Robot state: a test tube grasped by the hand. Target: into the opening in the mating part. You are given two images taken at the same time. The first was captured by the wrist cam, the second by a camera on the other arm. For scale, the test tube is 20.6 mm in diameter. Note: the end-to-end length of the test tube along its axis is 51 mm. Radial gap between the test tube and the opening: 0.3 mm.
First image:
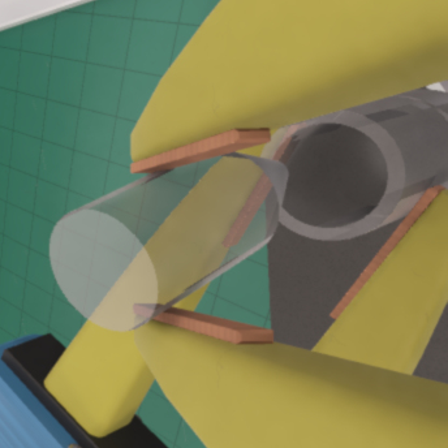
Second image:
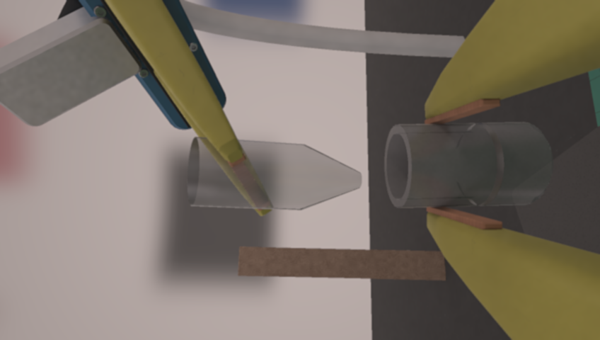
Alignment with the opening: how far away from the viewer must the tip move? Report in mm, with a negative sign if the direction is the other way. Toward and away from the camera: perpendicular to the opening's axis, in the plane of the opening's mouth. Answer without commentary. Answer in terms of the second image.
-0.7
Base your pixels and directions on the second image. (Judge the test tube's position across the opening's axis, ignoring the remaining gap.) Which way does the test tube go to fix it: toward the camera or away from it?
Toward the camera, 0.7 mm.
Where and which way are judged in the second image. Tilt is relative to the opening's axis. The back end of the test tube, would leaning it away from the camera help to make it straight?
Yes
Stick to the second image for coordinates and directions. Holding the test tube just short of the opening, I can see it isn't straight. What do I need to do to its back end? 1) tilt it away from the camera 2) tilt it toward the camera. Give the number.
1
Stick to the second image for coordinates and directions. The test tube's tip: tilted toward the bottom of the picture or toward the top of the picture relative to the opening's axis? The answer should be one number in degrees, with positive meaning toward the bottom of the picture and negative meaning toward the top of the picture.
4
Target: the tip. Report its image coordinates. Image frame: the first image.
[274, 173]
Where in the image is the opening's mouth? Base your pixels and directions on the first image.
[324, 176]
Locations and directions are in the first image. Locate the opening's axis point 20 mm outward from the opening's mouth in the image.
[268, 194]
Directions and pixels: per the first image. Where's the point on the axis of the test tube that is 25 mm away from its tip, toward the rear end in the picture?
[198, 215]
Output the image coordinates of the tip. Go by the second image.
[359, 180]
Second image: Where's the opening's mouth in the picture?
[396, 166]
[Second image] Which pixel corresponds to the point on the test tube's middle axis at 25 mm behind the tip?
[281, 176]
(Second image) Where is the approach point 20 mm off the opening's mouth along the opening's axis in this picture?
[333, 167]
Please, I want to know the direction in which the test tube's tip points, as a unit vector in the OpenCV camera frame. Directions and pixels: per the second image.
[0.99, 0.06, 0.14]
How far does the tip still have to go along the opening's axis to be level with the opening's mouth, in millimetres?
11.8 mm
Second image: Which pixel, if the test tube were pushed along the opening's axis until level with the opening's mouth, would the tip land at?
[395, 179]
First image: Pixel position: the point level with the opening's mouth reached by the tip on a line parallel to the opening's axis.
[306, 163]
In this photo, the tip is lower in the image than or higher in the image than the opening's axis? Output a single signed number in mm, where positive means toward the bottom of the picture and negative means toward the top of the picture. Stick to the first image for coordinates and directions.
-3.5
